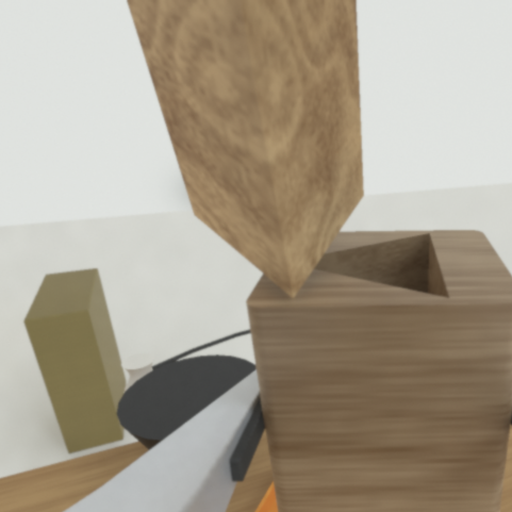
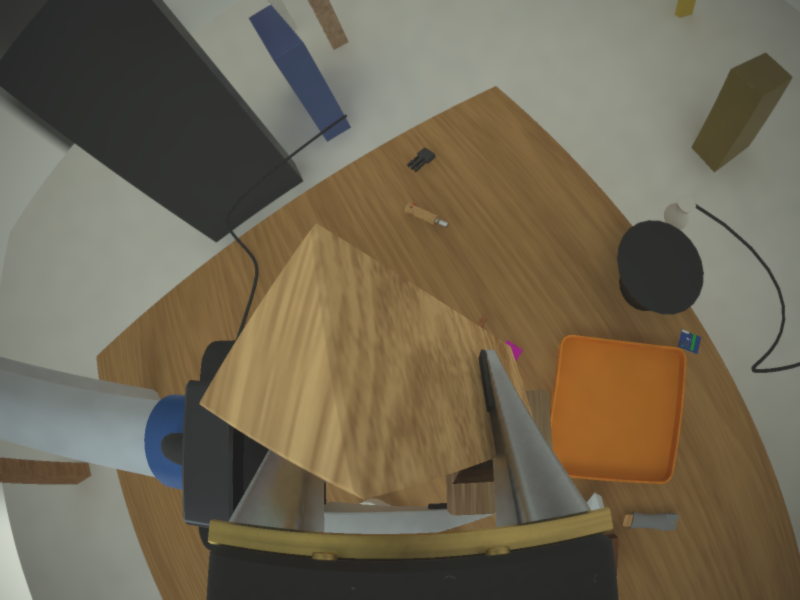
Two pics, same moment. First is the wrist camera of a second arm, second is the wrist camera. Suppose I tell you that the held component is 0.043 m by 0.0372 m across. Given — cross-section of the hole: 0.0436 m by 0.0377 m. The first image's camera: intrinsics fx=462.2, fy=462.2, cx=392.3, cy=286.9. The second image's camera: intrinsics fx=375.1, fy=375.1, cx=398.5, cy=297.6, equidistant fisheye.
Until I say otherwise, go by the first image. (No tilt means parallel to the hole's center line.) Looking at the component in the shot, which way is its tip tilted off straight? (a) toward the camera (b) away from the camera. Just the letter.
b
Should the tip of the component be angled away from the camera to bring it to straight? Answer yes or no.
no
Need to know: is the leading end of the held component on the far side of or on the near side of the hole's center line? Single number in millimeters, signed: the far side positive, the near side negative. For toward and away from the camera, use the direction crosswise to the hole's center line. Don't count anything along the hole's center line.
4.3
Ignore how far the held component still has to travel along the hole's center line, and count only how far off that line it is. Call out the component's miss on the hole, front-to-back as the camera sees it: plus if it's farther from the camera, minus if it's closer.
+4.3 mm
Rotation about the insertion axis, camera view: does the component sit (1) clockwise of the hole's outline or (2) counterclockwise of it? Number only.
1
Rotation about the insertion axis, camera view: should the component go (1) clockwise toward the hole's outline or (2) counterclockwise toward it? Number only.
2
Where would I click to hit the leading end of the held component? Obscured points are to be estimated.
[285, 233]
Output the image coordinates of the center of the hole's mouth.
[385, 260]
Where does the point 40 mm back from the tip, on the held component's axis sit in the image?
[253, 50]
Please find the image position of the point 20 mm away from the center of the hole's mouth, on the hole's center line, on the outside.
[384, 177]
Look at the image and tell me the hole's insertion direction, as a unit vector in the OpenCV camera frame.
[0.01, 0.91, 0.41]
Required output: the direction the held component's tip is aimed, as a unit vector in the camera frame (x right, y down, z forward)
[-0.01, 0.76, 0.65]
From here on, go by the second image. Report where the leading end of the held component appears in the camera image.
[499, 401]
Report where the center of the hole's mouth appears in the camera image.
[499, 454]
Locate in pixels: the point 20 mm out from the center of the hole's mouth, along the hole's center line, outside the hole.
[499, 458]
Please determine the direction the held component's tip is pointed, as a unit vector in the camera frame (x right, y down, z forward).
[0.51, 0.28, 0.81]
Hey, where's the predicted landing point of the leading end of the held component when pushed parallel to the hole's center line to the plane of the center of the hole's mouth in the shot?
[499, 402]
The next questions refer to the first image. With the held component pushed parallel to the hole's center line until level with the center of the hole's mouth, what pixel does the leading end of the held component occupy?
[288, 259]
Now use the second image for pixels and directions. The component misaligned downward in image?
No
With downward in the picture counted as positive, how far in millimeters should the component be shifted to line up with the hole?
+23.9 mm
